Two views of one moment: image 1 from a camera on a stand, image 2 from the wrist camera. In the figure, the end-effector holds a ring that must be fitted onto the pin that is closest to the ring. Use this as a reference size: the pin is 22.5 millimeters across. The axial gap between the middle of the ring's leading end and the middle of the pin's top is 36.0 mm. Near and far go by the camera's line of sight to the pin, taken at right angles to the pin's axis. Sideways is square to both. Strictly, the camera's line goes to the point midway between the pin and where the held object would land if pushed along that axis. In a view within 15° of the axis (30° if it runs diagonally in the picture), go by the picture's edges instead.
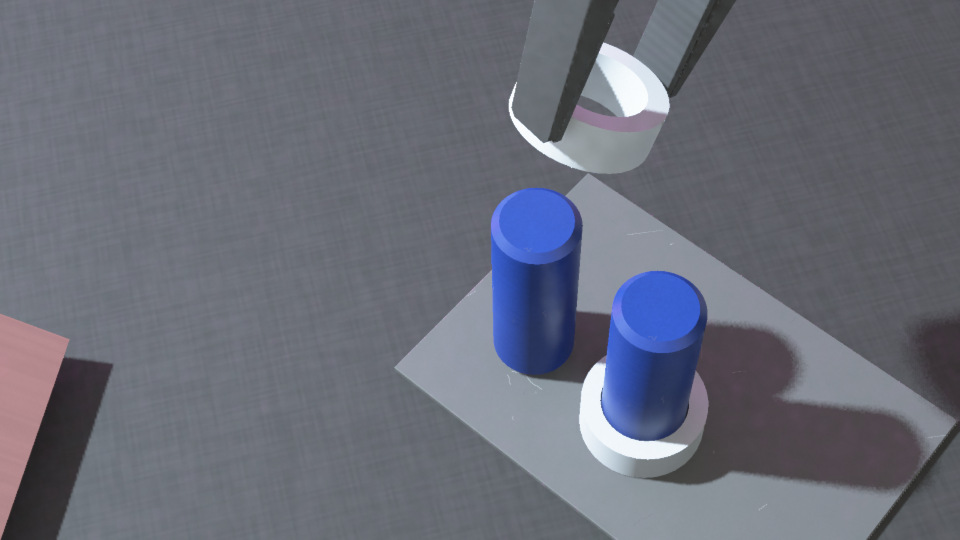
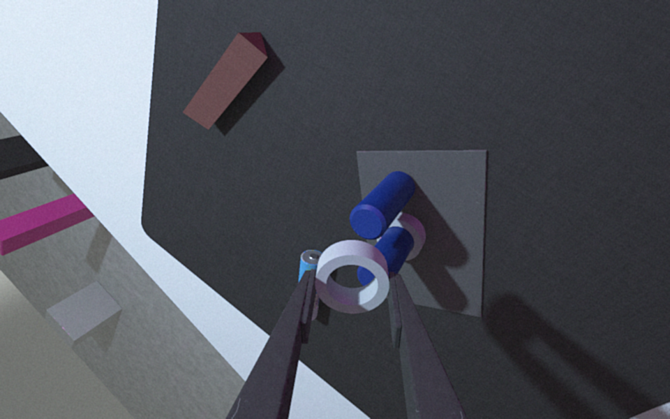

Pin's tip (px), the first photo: (536, 220)
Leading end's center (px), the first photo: (579, 125)
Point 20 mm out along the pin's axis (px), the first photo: (538, 173)
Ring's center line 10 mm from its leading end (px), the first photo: (594, 90)
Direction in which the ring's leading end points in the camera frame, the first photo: [-0.29, 0.70, 0.65]
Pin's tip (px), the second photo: (366, 224)
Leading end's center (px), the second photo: (352, 269)
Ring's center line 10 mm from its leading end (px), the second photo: (351, 282)
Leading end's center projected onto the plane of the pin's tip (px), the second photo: (379, 234)
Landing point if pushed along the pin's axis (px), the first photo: (573, 214)

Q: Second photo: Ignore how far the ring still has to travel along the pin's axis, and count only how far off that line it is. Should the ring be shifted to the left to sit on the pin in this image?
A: Yes

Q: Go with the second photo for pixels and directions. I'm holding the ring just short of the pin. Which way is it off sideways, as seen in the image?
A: Right.

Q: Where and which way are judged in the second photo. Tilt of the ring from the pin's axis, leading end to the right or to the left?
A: Left

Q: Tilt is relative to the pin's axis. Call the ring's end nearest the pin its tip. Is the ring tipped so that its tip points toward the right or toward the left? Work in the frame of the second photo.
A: Its tip points toward the left.

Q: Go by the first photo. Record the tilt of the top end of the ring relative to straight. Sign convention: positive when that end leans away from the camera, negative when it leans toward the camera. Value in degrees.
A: 17°
